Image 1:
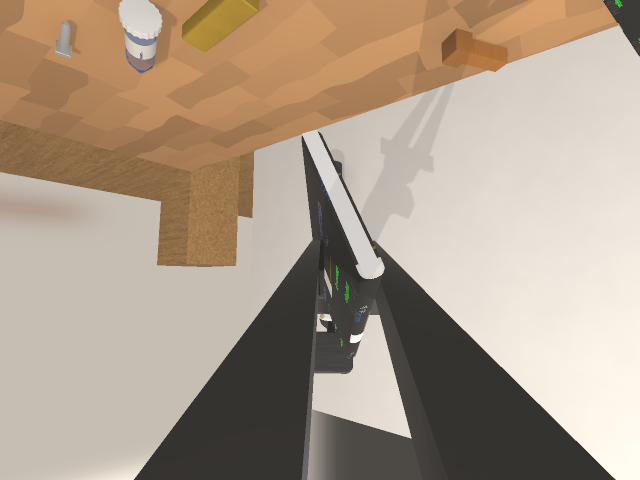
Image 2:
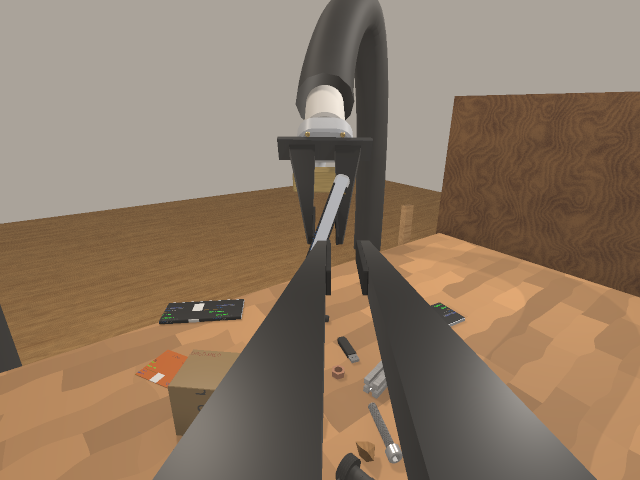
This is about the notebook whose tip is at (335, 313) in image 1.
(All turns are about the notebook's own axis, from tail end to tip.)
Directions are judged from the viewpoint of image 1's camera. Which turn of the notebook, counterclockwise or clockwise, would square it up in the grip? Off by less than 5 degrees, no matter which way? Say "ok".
Clockwise
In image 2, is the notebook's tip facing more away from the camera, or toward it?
Toward
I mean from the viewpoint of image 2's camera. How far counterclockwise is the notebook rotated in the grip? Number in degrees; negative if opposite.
-20
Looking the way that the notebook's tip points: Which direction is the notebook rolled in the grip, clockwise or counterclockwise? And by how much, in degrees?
Counterclockwise, 20 degrees
